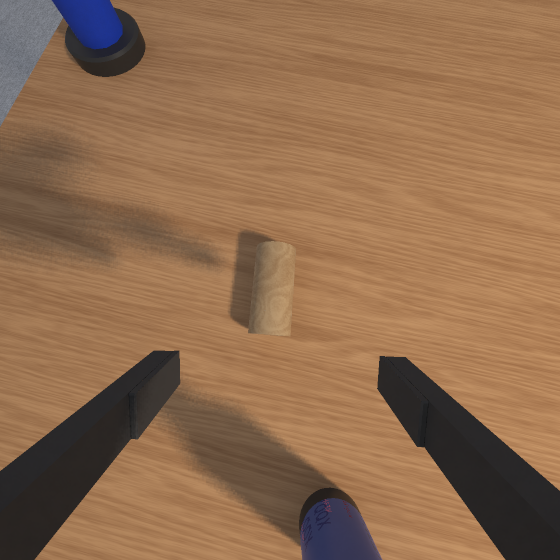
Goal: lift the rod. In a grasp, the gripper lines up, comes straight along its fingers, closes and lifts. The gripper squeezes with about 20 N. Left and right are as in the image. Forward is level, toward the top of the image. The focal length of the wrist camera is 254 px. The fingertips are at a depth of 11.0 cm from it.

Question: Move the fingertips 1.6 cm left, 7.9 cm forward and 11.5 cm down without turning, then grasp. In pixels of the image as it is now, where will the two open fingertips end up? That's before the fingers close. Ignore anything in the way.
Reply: (217, 266) and (308, 268)

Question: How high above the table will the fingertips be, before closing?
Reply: 2.2 cm

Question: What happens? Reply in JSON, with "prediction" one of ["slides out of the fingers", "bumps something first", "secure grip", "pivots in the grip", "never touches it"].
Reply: {"prediction": "secure grip"}
